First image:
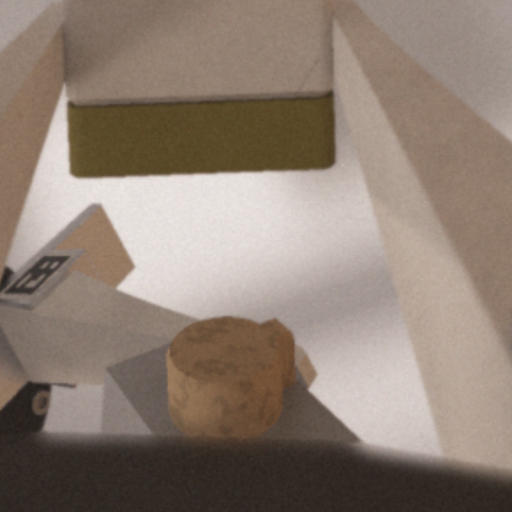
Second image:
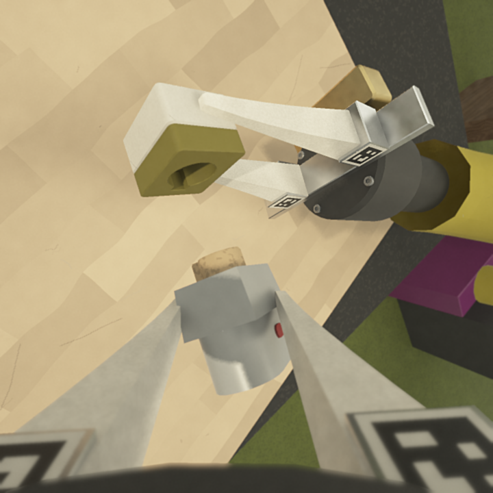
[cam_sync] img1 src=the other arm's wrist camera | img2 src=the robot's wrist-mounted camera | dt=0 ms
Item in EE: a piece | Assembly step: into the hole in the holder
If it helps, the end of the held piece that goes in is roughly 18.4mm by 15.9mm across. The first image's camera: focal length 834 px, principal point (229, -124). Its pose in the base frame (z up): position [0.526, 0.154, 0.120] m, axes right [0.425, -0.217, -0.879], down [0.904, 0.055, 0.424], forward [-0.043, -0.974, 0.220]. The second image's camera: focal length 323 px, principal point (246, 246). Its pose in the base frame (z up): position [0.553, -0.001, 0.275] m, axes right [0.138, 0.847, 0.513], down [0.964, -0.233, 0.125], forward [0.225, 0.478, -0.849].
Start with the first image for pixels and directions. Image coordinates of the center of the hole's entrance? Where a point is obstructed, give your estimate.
(204, 134)
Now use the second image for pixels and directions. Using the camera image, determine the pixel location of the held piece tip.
(218, 254)
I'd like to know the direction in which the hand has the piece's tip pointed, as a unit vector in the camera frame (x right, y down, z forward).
[-0.33, -0.93, 0.14]
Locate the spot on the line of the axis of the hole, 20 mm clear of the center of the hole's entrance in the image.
(210, 227)
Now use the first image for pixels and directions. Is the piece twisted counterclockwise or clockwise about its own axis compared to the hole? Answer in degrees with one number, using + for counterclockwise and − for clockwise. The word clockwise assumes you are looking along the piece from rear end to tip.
-30
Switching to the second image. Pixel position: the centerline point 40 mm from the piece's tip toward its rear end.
(256, 365)
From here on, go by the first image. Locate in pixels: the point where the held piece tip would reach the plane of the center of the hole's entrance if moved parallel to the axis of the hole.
(216, 136)
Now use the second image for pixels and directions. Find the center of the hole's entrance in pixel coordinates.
(192, 175)
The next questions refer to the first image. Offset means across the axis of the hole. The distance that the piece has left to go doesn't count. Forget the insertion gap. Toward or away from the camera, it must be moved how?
Away from the camera
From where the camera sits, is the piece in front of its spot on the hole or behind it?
in front
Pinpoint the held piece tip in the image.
(223, 347)
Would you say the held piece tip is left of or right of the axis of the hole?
right
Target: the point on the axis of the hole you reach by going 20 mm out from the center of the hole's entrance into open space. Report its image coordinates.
(209, 275)
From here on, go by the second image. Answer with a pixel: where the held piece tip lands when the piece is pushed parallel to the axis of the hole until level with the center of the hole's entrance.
(192, 177)
